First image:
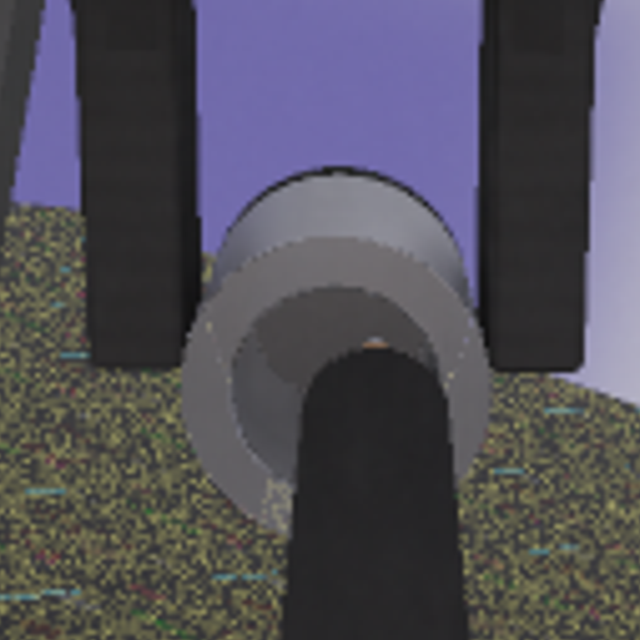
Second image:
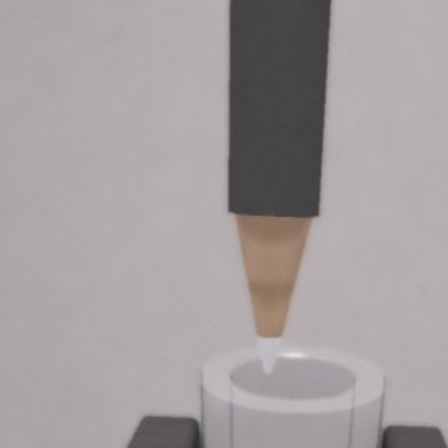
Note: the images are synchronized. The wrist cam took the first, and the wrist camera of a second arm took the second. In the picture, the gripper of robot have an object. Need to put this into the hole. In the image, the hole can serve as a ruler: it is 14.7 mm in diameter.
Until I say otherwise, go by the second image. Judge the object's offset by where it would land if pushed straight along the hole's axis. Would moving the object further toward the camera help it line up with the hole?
No
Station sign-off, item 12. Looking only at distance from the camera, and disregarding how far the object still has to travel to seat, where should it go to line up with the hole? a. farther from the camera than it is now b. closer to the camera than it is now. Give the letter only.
a
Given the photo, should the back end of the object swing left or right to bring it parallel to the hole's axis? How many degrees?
1° left
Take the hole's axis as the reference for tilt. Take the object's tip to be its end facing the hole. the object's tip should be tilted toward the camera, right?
no
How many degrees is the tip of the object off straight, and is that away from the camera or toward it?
5°, toward the camera
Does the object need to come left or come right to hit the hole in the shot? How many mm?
Right, 2.8 mm
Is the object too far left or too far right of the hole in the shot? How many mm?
Left, 2.8 mm
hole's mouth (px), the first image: (336, 394)
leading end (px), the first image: (375, 344)
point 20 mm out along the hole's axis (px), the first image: (333, 466)
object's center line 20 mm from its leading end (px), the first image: (375, 437)
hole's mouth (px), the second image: (293, 374)
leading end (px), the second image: (268, 372)
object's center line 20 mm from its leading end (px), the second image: (274, 179)
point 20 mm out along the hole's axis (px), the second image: (300, 194)
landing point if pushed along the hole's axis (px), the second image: (268, 385)
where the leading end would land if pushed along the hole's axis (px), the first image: (375, 339)
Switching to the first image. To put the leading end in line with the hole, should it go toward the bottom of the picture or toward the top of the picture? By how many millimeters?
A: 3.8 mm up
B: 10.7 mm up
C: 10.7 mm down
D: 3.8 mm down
D
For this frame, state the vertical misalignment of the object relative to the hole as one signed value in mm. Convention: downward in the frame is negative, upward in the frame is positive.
+3.8 mm
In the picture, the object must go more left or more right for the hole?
More left
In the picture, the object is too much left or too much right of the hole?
Too much right
